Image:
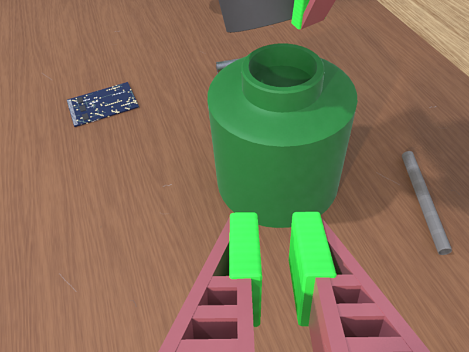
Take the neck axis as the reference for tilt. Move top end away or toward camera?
toward

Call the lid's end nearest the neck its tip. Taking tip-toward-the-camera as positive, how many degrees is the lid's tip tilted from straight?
24 degrees

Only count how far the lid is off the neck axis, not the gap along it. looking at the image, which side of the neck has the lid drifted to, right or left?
left

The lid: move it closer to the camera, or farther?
Closer

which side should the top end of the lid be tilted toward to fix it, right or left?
right

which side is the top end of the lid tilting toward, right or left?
left

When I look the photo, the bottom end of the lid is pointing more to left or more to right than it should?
right
